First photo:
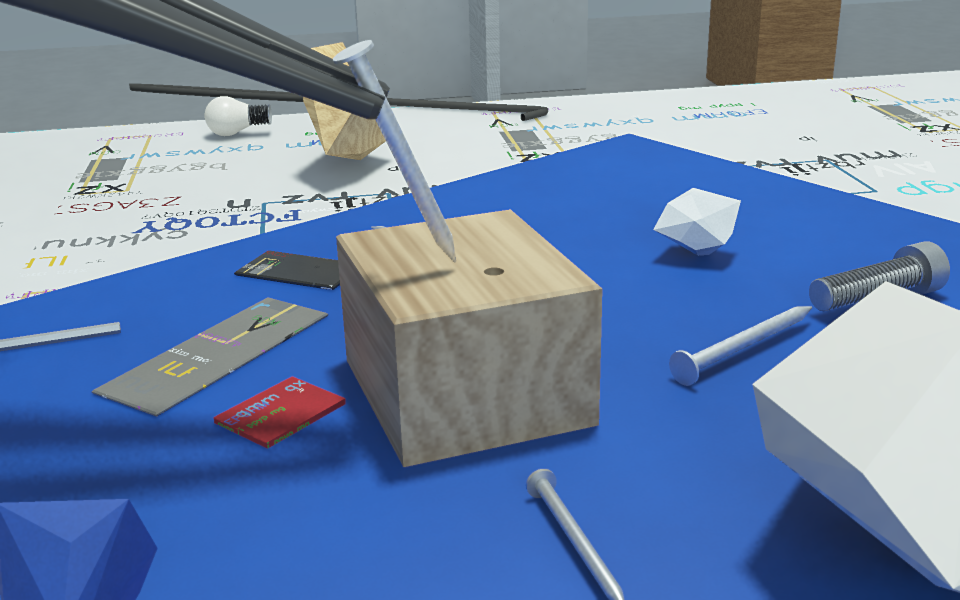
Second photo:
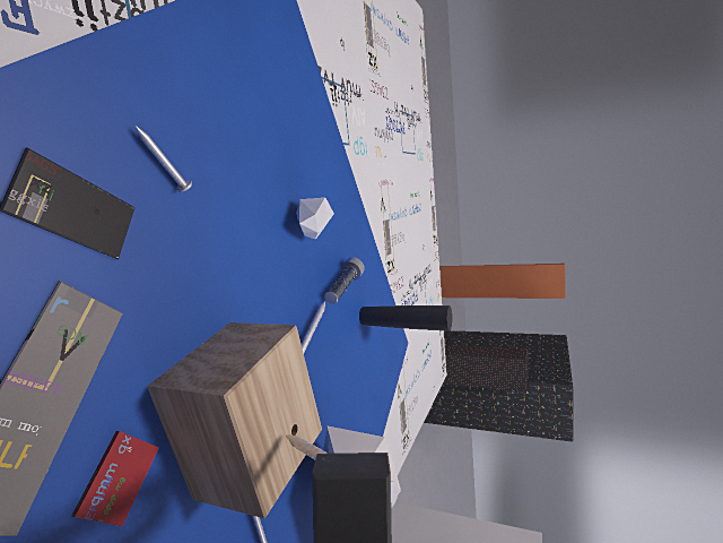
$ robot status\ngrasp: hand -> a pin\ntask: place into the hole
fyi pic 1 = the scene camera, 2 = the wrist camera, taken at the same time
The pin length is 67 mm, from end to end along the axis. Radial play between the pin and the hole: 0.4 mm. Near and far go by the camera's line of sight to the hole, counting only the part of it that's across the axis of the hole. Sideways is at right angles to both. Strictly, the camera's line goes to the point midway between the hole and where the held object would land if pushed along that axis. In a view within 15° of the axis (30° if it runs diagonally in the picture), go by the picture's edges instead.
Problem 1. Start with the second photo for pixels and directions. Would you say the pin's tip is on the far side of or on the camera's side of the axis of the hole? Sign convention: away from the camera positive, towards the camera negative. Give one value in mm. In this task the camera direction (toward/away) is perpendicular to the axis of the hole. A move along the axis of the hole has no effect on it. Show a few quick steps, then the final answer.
The second photo: leading end at [286, 435], hole at [294, 430]
The first photo: leading end at [455, 262], hole at [493, 271]
Let g be the gap along the axis, d the offset away from the second photo's camera, and s the offset downward in the second photo
s ≈ 3.1 mm
In the second photo it looks -3.5 mm out along the axis: 0.86 g + 0.51 d = -3.5
In the first photo it looks -11.1 mm across the axis (right is positive): 0.9 d - 0.44 s = -11.1
Solving: g = 2.3 mm, d = -10.8 mm
=> -10.8
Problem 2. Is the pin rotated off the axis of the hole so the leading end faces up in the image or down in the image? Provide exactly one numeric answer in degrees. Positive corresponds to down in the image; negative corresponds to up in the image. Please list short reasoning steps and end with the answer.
Leading end at [286, 435]
20 mm back along its center line: [311, 450]
If it were straight, that would be at [322, 441]
The difference has a component of 10.7 px down in the image
At about 2.33 px/mm, that's 10.7 / 2.33 = 4.6 mm
Its back end leans asin(4.6 / 20) = 13° that way, so its leading end points up in the image
=> -13
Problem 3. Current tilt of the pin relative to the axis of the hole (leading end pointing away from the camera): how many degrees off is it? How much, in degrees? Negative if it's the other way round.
18
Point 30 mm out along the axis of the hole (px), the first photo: [491, 171]
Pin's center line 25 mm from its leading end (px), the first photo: [419, 188]
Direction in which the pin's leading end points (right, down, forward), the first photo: [0.39, 0.80, 0.45]
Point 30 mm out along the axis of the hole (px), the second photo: [346, 438]
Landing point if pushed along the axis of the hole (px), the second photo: [282, 435]
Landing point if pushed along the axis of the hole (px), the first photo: [455, 269]
